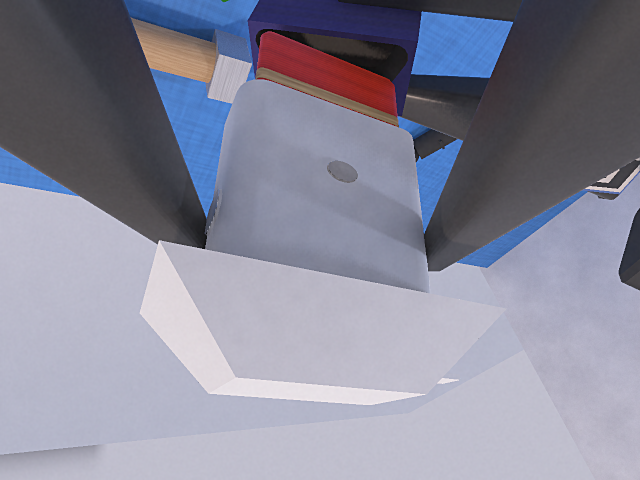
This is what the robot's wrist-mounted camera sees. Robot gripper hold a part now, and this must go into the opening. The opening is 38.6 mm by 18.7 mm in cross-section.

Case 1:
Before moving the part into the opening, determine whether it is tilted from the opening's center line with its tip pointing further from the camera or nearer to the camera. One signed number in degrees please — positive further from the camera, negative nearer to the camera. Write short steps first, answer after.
If it were straight, the part would be seen about 36° from end-on
It's seen about 41° from end-on
Its rear end leans 41 - 36 = 5° further from the camera, so its tip points nearer to the camera
Answer: -5
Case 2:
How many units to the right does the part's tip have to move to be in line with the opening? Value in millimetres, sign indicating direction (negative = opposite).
1.5
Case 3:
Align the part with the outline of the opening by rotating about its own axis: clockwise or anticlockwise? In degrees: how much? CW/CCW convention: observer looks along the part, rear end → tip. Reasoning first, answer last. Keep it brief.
Across its tip, its midline runs from [258, 54] to [376, 99]
Matched to the opening, that would run from [255, 77] to [386, 79]
So it's rolled about 25° clockwise
Answer: 25° anticlockwise
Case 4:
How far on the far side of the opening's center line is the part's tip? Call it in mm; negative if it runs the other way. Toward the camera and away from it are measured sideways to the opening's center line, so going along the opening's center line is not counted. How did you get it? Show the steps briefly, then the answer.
Tip at [321, 78], opening at [329, 71]
Gap along the axis ≈ 7.0 mm
Pushed straight in, it lands at [326, 62]
Its miss has a component of 7.4 px nearer to the camera
Scale that way ≈ 3.45 px/mm
Offset = 7.4 / 3.45 = 2.1 mm
Answer: -2.1
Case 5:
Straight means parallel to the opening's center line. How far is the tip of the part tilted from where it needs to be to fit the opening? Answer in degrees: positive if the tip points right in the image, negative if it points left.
-12°
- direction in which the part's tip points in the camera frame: [0.01, -0.89, 0.46]
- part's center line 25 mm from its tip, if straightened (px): [298, 147]
